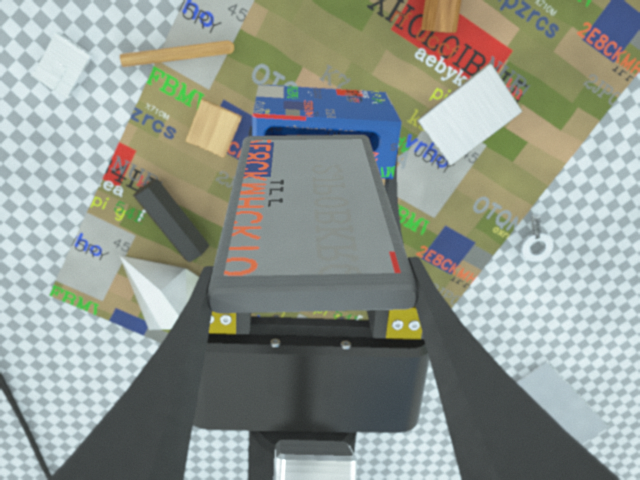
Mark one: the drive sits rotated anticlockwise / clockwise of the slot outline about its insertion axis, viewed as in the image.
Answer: anticlockwise
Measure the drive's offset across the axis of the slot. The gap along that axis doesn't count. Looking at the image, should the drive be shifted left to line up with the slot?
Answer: No
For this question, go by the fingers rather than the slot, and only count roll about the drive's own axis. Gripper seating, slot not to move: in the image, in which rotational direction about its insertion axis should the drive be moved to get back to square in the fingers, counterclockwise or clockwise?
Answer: Counterclockwise
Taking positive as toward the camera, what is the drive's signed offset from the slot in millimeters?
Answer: +9 mm
